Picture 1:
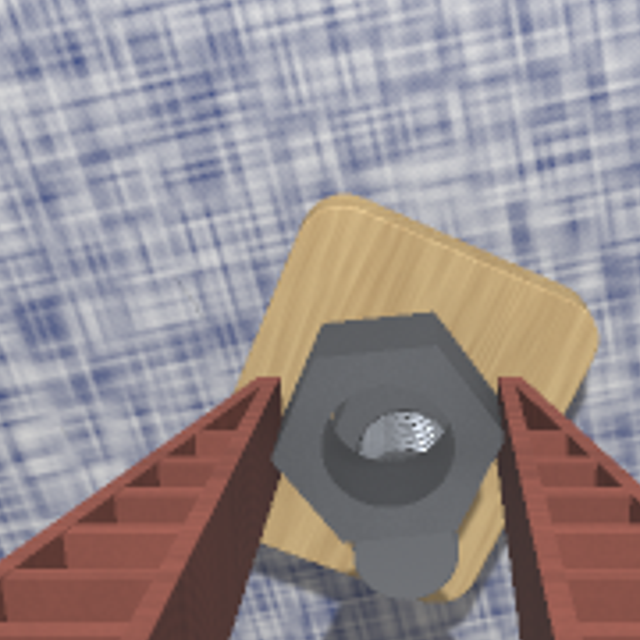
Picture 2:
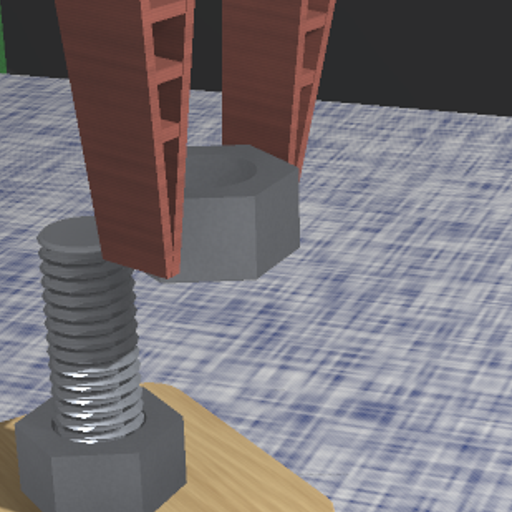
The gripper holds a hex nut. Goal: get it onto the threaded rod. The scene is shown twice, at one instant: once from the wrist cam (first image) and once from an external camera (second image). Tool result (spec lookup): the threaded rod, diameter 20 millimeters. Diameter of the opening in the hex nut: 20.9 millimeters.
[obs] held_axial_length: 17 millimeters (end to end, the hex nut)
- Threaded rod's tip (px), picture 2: (84,231)
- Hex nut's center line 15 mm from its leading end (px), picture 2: (204,180)
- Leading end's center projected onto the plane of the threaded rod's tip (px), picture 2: (207,253)
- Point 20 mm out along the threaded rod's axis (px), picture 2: (76,138)
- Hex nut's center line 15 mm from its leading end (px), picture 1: (388,442)
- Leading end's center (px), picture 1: (389,406)
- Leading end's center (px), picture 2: (207,252)
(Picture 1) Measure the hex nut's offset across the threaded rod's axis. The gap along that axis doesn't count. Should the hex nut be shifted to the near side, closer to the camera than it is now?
No
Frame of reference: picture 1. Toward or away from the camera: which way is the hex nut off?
Toward the camera
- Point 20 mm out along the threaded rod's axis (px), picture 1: (406,619)
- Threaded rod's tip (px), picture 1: (406,556)
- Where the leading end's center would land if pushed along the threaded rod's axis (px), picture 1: (389,405)
